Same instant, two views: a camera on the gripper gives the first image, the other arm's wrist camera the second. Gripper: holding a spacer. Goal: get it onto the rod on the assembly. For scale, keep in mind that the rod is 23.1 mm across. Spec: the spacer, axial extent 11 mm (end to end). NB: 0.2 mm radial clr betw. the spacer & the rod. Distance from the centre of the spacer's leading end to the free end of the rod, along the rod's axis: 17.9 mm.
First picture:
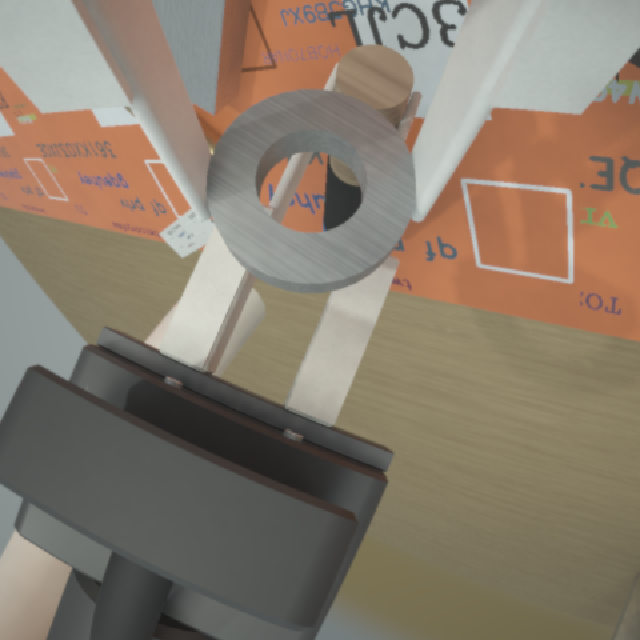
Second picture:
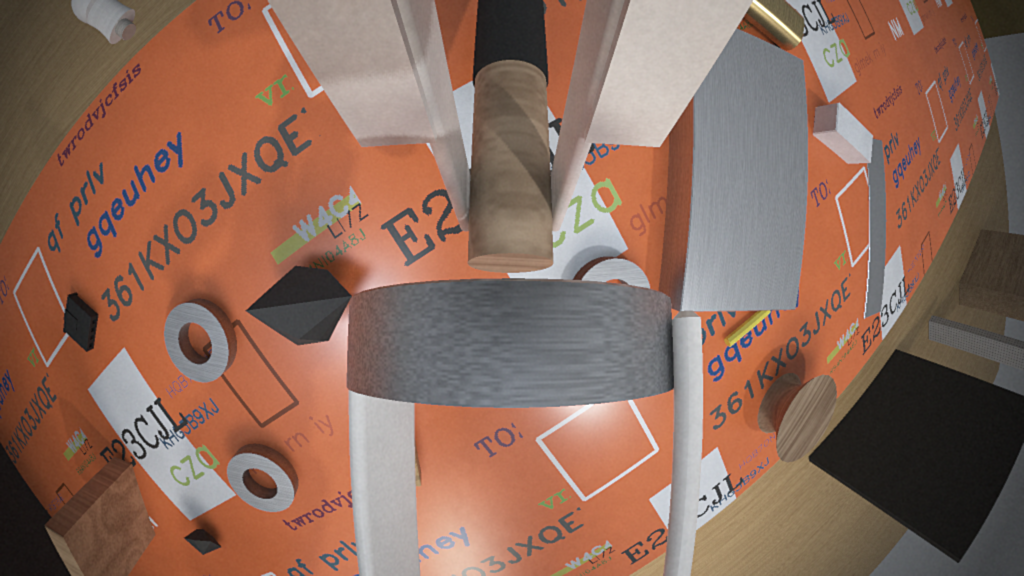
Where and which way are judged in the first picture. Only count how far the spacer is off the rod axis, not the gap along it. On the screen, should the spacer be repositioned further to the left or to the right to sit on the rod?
It should be repositioned further to the right.
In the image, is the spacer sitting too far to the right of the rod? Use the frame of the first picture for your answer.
No
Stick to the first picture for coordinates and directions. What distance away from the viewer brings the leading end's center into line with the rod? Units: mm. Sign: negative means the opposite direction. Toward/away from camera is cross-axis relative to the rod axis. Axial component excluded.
47
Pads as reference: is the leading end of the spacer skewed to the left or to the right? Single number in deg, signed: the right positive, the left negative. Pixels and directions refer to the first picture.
0
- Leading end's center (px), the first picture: (311, 197)
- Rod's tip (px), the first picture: (375, 75)
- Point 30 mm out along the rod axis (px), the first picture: (387, 11)
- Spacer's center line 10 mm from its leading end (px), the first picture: (311, 181)
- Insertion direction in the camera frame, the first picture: [0.01, 0.24, 0.97]
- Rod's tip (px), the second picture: (510, 264)
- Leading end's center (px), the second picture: (510, 308)
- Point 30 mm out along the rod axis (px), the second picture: (510, 377)
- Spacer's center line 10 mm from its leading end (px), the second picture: (510, 378)
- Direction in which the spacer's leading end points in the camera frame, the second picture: [0.00, -0.98, 0.20]
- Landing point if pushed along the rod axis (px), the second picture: (510, 190)
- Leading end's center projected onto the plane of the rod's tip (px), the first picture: (311, 221)
